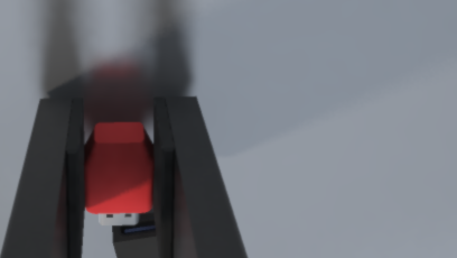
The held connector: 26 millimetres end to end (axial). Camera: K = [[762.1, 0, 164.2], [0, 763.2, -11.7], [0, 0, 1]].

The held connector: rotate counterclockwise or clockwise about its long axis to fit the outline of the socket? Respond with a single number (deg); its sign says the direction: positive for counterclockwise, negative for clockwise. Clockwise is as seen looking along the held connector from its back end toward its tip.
2
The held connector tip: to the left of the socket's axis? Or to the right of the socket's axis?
left
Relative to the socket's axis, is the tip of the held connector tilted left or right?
left
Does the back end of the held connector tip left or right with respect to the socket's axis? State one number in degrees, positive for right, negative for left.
9
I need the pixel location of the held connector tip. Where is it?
(118, 220)
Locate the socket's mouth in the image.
(140, 226)
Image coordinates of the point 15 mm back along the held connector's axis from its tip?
(119, 172)
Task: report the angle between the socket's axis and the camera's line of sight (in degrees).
37
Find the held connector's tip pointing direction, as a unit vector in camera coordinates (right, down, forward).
[-0.04, 0.80, 0.59]
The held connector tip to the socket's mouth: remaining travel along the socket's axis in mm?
2.8 mm
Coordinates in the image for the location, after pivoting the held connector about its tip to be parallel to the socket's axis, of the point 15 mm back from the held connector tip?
(106, 173)
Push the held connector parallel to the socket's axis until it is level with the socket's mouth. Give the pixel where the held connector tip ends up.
(121, 229)
